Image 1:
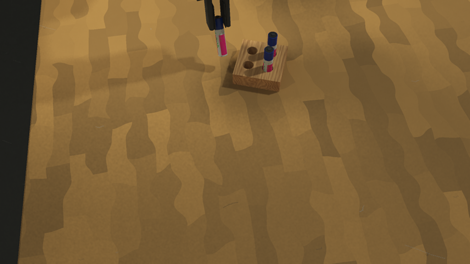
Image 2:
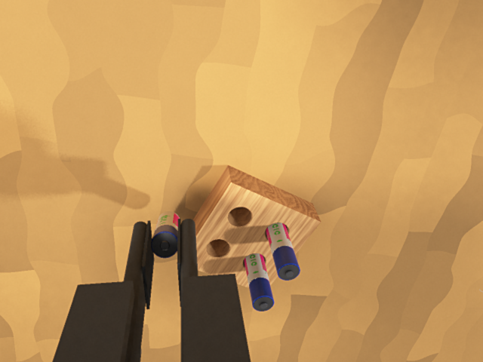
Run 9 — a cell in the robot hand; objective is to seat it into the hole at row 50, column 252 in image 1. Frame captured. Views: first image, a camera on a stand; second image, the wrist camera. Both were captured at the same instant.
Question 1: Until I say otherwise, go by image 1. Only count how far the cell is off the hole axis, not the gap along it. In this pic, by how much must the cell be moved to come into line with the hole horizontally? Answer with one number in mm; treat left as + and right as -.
-33.0 mm
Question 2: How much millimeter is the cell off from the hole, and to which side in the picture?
33.0 mm to the left
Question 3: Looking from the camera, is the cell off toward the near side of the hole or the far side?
Near side
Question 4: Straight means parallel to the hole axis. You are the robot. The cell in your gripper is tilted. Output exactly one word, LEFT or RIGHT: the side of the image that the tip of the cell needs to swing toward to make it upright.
LEFT
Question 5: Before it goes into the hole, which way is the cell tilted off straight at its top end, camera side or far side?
Far side
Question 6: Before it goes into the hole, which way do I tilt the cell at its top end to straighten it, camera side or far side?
Camera side
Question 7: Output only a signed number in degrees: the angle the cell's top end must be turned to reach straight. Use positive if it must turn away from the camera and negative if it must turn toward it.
-24
